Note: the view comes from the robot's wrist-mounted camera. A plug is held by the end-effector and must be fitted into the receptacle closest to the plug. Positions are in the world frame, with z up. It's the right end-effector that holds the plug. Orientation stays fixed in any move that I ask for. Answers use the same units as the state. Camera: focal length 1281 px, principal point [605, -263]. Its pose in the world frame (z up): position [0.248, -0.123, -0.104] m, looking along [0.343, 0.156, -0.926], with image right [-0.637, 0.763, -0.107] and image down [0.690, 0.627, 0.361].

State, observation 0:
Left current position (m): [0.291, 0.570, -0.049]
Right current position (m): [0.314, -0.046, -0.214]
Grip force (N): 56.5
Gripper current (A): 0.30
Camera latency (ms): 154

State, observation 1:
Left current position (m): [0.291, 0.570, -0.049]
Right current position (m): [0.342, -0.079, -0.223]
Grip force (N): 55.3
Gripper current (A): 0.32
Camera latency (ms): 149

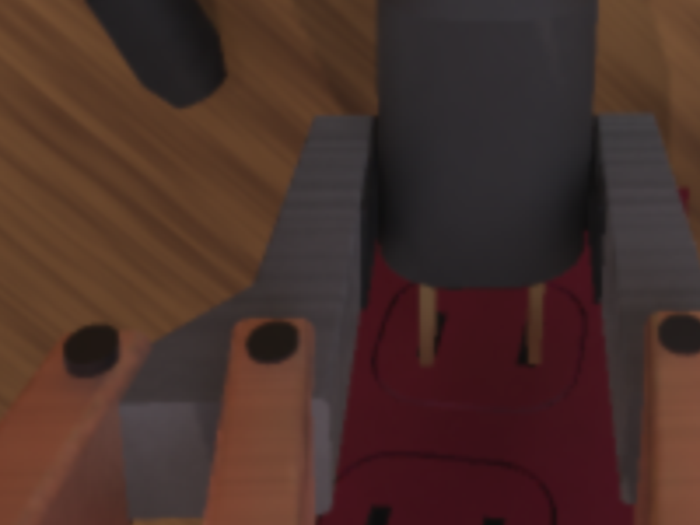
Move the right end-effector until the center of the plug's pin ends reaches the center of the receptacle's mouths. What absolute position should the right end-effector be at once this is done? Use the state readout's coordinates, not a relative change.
[0.348, -0.076, -0.230]

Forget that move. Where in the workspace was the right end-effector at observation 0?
[0.314, -0.046, -0.214]
